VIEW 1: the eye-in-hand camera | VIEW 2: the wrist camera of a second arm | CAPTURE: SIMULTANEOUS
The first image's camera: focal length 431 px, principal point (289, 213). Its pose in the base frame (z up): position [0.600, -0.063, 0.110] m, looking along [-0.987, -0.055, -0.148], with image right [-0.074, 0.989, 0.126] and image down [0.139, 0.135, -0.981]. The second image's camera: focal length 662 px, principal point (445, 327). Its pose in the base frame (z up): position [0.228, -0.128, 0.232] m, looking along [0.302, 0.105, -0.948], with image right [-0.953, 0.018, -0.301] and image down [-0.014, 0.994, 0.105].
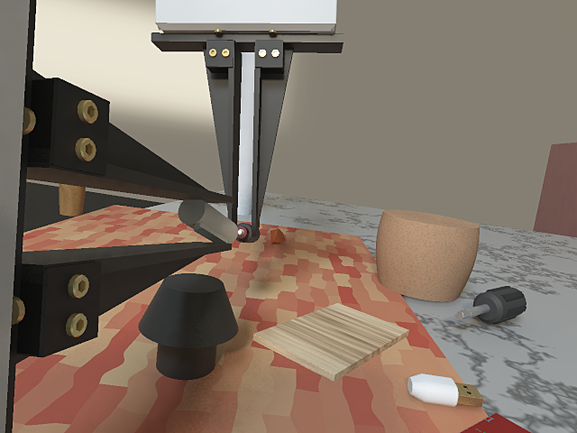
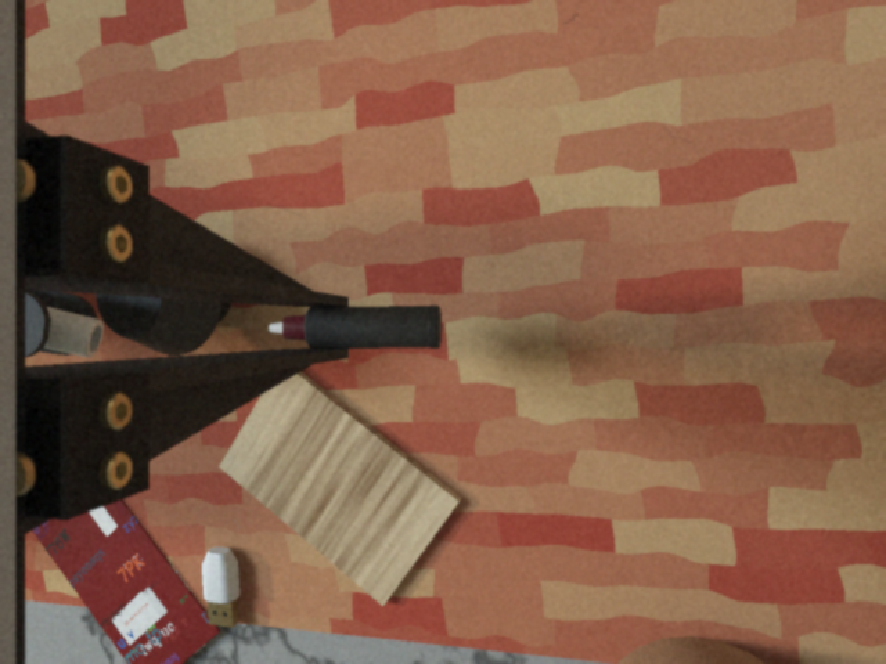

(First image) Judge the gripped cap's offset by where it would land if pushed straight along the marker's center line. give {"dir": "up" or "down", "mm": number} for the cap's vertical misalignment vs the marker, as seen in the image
{"dir": "down", "mm": 2.1}
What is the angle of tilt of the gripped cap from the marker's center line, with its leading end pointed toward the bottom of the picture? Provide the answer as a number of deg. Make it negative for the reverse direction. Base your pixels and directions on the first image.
+15
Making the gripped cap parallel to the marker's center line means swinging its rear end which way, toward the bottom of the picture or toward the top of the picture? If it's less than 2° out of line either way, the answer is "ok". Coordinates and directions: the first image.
down
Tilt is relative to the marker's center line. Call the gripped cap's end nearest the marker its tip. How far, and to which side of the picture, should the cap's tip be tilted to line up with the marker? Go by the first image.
14° to the left
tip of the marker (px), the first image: (239, 232)
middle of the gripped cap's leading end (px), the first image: (226, 233)
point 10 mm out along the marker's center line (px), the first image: (237, 231)
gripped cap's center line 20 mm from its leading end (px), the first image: (207, 220)
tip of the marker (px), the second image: (270, 328)
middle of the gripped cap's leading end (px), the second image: (95, 339)
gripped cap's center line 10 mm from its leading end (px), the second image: (62, 331)
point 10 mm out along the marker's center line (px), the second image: (238, 328)
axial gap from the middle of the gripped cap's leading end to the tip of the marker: 58.3 mm
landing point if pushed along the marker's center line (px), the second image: (272, 337)
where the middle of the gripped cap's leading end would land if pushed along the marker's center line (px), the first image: (244, 235)
